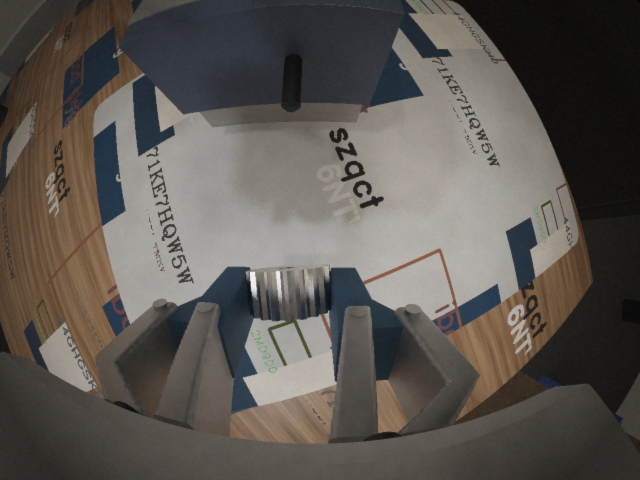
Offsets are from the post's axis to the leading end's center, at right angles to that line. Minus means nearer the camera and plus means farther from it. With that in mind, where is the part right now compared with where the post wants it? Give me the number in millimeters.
+16.4 mm
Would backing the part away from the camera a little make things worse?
Yes
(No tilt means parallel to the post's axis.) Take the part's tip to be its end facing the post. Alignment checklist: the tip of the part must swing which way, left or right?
right
